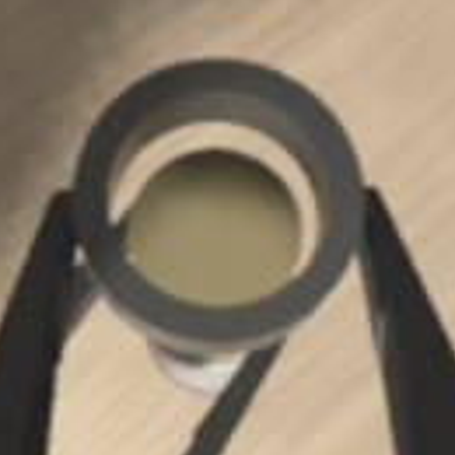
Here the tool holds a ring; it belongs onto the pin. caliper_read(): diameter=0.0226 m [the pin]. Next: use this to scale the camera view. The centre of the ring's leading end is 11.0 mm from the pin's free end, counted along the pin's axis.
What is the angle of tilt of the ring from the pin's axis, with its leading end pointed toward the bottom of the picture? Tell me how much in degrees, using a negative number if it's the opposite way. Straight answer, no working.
0
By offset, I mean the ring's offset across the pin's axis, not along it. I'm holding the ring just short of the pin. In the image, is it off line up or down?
down
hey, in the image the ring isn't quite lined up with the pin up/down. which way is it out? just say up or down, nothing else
down
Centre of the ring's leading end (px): [214, 220]
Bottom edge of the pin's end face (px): [215, 319]
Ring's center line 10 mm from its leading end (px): [218, 200]
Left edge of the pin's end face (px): [126, 232]
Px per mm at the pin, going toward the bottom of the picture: 7.7
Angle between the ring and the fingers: 45°
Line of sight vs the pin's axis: 12°
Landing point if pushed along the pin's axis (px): [214, 239]
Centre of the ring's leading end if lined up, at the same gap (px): [215, 212]
